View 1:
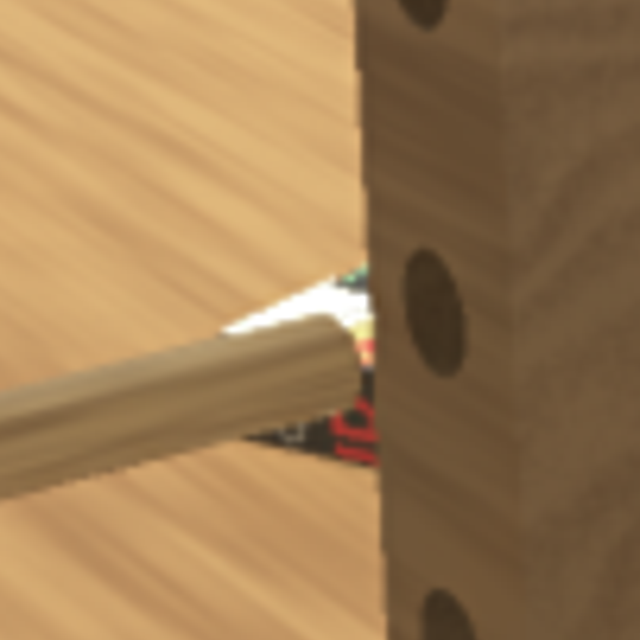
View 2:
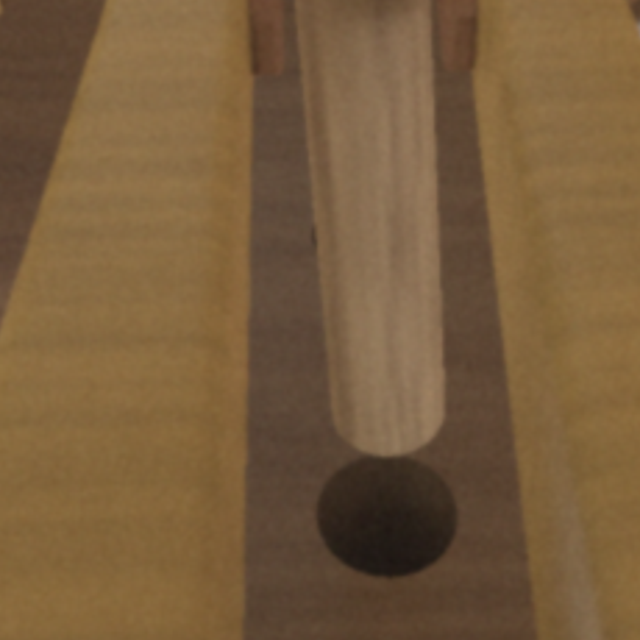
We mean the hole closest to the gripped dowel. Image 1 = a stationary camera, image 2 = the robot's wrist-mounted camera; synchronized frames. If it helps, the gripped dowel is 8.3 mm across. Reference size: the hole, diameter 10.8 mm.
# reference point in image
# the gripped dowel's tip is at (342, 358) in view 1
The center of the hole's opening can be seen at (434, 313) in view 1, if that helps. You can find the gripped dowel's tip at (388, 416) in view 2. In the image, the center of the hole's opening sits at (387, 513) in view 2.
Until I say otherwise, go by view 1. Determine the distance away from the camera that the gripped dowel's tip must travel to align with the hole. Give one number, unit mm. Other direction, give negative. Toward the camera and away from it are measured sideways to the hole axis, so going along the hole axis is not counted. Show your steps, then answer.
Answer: View 1: tip at (342, 358), hole at (434, 313)
View 2: tip at (388, 416), hole at (387, 513)
Let g be the gap along the axis, d the offset away from view 1's camera, and s the offset downward in view 1
s ≈ 2.0 mm
In view 1 it looks 7.9 mm out along the axis: 0.9 g + 0.43 d = 7.9
In view 2 it looks -0.2 mm across the axis (right is positive): 0.89 d - 0.45 s = -0.2
Solving: g = 8.4 mm, d = 0.8 mm
Final answer: -0.8

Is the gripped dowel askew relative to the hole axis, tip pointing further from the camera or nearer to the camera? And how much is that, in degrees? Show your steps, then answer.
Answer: If it were straight, the gripped dowel would be seen about 65° from end-on
It's seen about 62° from end-on
Its tail end leans 65 - 62 = 3° nearer to the camera, so its tip points further from the camera
Final answer: 3° further

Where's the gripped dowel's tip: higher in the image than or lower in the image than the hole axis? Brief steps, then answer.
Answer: Tip at (342, 358), hole at (434, 313)
Gap along the axis ≈ 8.4 mm
Pushed straight in, it lands at (435, 338)
Its miss has a component of 25.1 px toward the bottom of the picture
Scale that way ≈ 12.5 px/mm
Offset = 25.1 / 12.5 = 2.0 mm
Final answer: lower

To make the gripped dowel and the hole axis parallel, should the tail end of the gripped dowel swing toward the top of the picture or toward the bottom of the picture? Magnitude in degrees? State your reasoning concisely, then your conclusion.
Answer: Tip at (342, 358)
30 mm back along its center line: (16, 442)
If it were straight, that would be at (3, 429)
The difference has a component of 14.9 px toward the bottom of the picture
At about 12.82 px/mm, that's 14.9 / 12.82 = 1.2 mm
Its tail end leans asin(1.2 / 30) = 2° that way, so its tip points toward the top of the picture
Final answer: 2° up
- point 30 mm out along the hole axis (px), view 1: (98, 383)
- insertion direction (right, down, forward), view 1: [0.93, -0.17, 0.32]
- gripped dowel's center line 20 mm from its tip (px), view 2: (376, 219)
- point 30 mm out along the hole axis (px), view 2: (401, 227)
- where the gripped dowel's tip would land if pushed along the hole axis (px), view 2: (385, 489)
